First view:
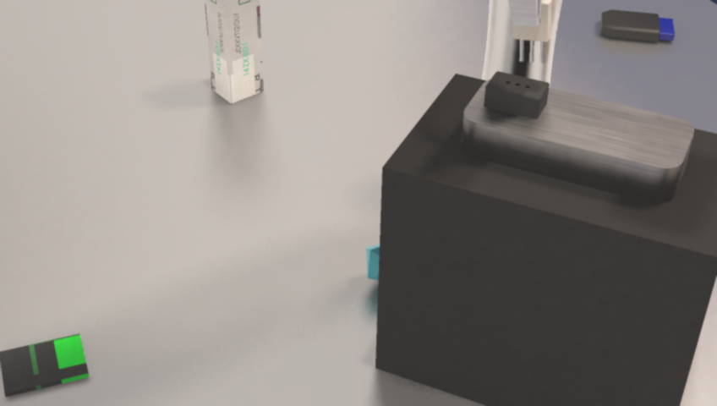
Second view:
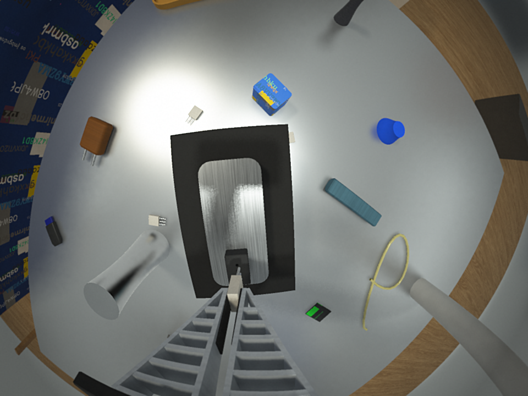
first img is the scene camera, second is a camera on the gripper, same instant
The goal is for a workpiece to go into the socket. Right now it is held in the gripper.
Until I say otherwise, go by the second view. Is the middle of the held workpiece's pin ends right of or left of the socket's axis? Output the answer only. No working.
Right
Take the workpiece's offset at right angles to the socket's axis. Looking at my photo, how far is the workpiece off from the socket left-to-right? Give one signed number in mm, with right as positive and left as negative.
+1.2 mm
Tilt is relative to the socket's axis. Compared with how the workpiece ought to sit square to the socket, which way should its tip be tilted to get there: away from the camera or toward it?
Away from the camera
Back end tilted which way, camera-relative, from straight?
Away from the camera.
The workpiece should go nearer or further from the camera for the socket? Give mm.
Further, 4.6 mm.
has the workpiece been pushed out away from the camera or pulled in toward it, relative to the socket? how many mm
pulled in toward the camera, 4.6 mm
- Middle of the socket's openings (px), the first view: (517, 84)
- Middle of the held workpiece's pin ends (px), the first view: (531, 61)
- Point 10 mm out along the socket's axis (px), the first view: (520, 58)
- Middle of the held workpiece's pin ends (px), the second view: (240, 273)
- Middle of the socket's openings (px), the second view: (237, 270)
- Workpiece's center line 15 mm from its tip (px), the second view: (236, 293)
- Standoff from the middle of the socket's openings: 10.8 mm
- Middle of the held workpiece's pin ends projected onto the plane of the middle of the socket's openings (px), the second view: (240, 263)
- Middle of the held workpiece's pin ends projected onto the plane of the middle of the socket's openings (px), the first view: (528, 89)
